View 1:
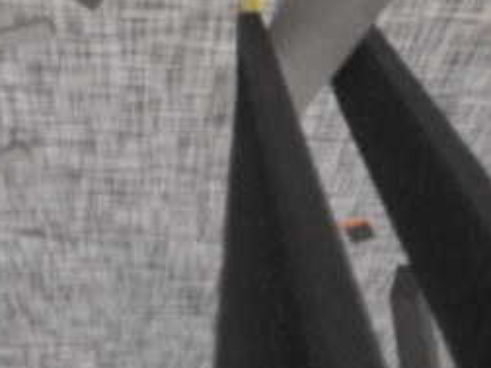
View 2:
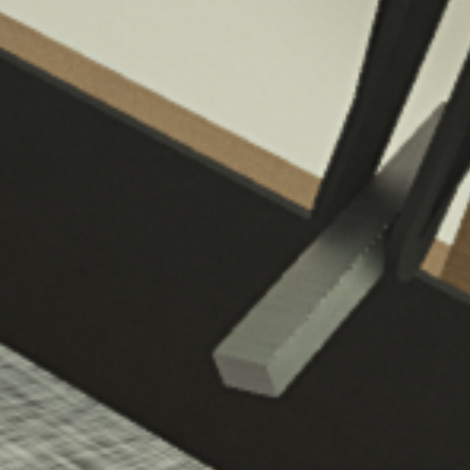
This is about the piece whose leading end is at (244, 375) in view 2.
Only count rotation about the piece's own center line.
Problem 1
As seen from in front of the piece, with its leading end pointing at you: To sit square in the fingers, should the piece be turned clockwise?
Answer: yes
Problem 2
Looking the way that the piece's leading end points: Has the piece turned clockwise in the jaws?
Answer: yes
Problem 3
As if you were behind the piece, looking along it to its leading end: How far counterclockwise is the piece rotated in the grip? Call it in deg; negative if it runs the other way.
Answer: -20.5
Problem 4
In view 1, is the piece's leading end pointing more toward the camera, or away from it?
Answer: away
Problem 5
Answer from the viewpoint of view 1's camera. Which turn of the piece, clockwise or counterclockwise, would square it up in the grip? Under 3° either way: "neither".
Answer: counterclockwise
